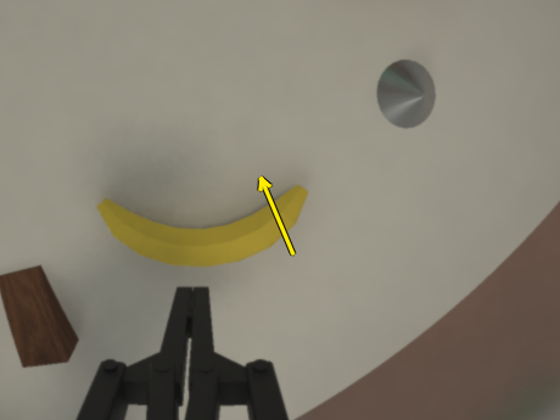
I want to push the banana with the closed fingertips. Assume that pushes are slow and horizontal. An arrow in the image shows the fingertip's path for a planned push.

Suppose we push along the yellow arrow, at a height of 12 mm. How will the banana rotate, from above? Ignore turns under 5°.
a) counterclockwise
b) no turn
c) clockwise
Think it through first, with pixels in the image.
The push goes from [292, 253] to [261, 178].
In the image, it goes mostly up.
The center of mass is at [203, 236].
The push's line passes right of the center of mass.
Pushing up, right of the center of mass, turns it counterclockwise.
Answer: a
